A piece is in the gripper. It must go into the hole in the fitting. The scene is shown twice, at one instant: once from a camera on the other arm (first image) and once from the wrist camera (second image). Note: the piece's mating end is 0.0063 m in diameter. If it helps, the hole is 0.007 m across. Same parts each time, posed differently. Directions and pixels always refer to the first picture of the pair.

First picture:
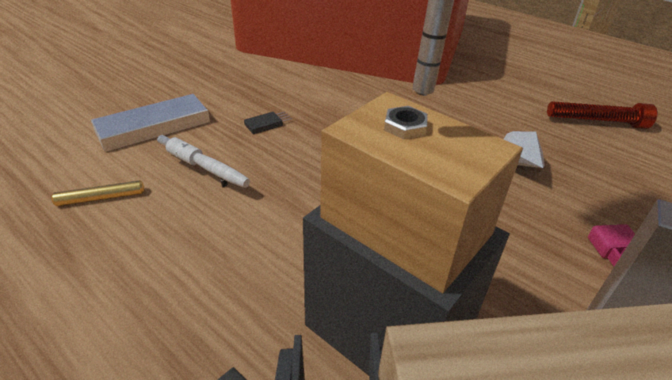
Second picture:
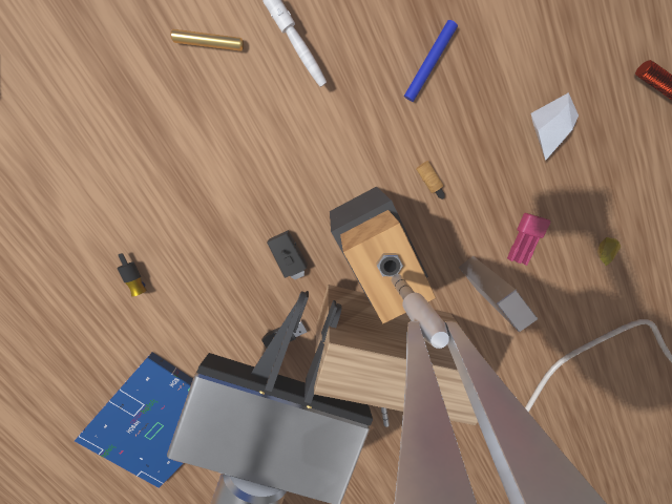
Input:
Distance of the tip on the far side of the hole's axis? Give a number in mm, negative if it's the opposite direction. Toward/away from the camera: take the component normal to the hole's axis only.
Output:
-1.9

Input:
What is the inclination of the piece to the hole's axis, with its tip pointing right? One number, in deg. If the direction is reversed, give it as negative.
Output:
-2

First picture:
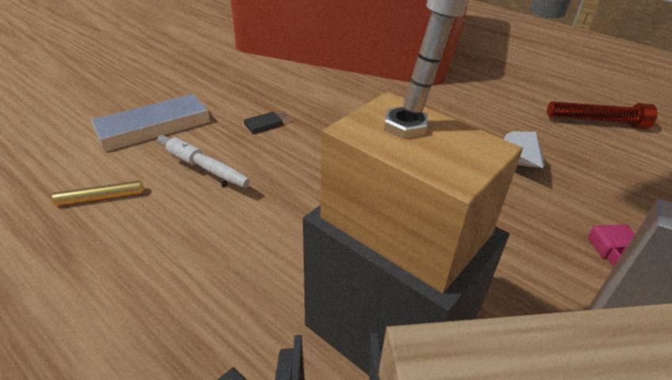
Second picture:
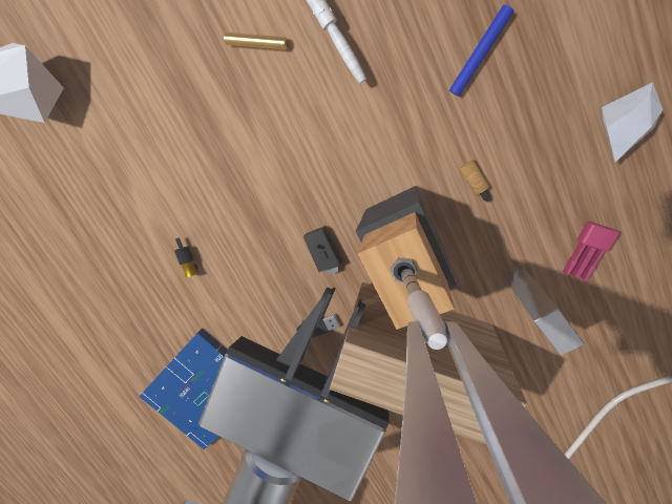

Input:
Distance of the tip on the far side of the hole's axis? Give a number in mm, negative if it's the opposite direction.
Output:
0.7

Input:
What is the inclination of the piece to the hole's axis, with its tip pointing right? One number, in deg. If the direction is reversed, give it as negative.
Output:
-8

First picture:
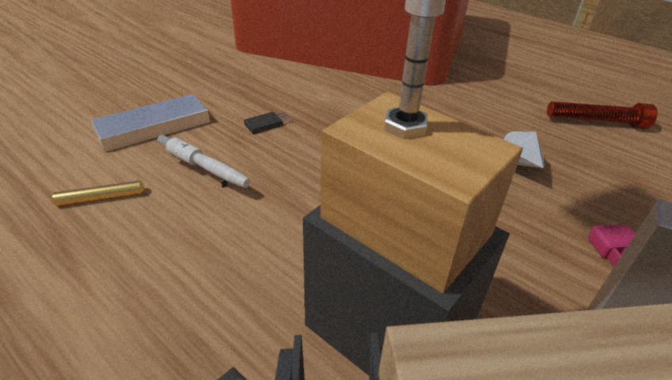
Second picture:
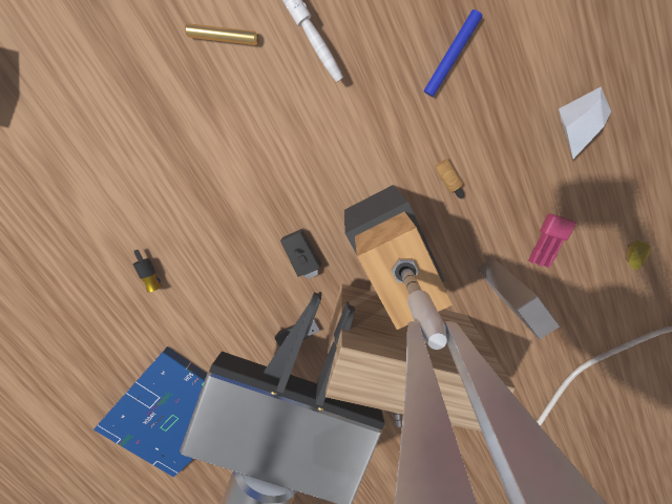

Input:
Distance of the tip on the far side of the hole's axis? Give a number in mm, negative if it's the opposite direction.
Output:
0.2

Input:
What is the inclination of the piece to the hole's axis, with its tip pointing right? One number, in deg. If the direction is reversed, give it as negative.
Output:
0

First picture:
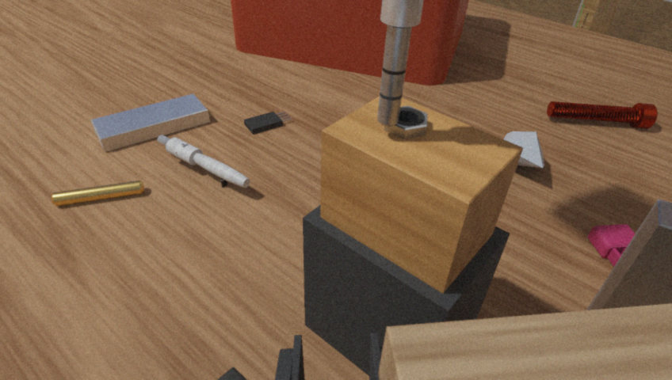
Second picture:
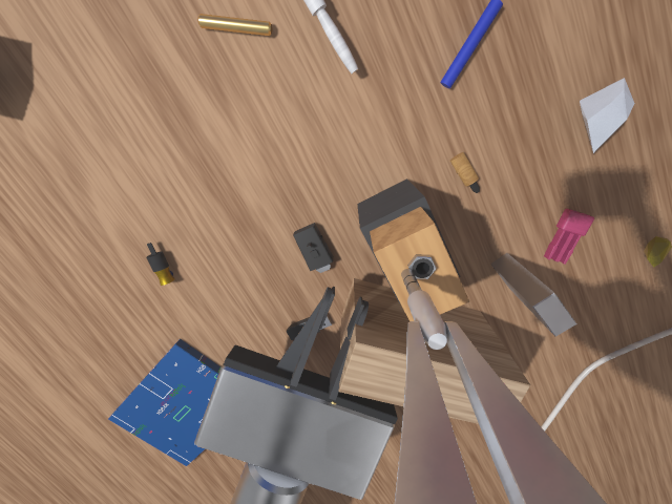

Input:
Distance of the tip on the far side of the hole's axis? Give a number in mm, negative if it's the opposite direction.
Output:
-6.5

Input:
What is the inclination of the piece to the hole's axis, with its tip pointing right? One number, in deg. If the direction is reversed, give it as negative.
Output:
0
